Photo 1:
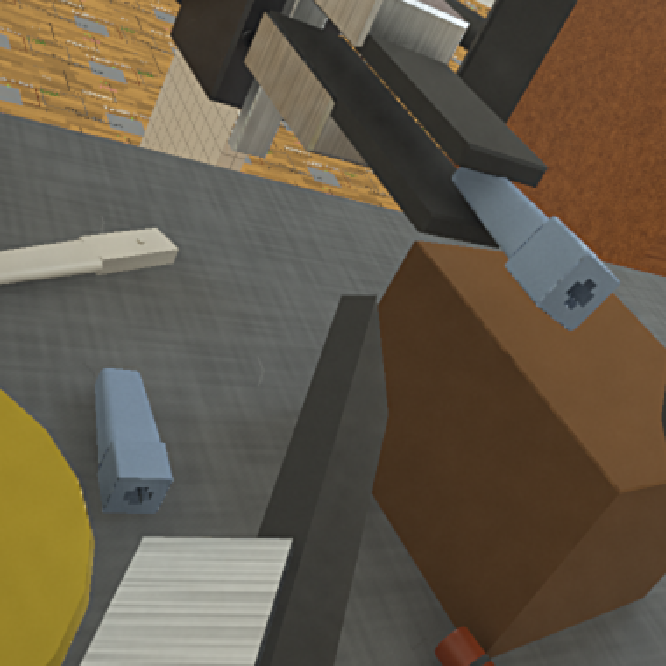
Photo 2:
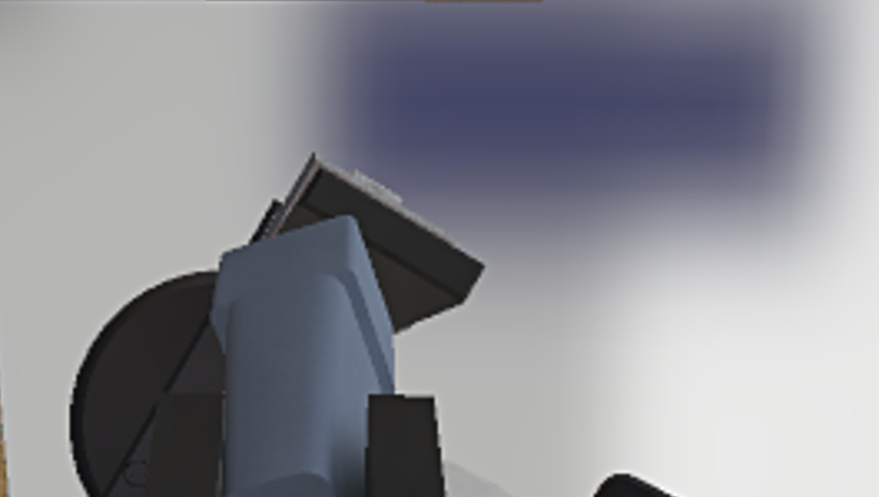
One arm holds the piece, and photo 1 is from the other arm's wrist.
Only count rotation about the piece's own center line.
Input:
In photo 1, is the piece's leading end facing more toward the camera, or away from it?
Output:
toward
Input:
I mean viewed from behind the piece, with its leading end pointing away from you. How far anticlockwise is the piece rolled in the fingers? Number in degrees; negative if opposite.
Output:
20
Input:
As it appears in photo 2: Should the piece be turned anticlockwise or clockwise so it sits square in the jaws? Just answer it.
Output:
clockwise
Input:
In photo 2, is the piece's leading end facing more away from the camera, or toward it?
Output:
away
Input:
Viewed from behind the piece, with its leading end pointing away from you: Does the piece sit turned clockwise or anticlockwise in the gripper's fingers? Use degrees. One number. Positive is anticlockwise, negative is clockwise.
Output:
20
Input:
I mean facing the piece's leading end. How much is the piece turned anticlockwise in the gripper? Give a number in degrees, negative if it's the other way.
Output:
-20
